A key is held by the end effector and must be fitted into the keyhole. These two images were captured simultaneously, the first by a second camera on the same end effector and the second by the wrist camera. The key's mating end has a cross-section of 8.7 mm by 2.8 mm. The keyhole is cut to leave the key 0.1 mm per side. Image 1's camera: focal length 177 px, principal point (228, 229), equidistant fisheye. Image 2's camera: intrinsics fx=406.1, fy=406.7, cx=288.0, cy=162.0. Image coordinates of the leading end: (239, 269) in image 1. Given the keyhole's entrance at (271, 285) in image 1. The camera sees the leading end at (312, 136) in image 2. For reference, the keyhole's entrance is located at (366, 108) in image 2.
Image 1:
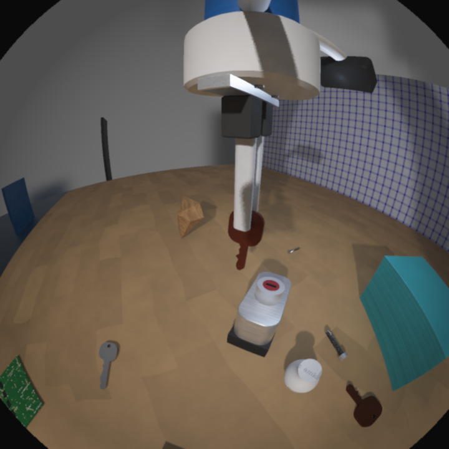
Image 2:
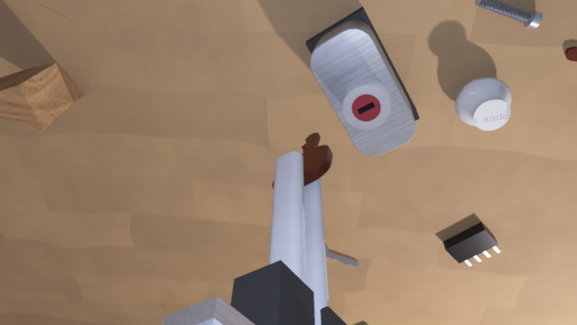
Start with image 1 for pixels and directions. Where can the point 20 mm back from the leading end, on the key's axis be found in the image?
(242, 248)
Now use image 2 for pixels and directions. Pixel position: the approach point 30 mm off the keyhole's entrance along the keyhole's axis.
(366, 130)
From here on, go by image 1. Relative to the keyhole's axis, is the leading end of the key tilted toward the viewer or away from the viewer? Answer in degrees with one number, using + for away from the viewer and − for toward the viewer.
-0.8
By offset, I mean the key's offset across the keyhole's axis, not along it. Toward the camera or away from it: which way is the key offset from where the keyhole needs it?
Away
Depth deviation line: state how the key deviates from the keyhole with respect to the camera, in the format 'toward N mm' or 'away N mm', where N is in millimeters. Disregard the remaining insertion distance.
away 7 mm
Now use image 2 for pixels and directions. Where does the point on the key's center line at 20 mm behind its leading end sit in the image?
(307, 151)
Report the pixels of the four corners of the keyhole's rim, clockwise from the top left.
(357, 109), (372, 101), (375, 106), (359, 114)
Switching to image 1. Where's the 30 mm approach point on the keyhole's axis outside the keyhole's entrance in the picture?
(279, 254)
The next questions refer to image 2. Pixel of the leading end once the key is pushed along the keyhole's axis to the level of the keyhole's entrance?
(313, 132)
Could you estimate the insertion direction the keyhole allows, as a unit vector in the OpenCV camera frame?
[0.17, -0.45, 0.88]
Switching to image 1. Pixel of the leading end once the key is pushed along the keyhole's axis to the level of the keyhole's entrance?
(238, 273)
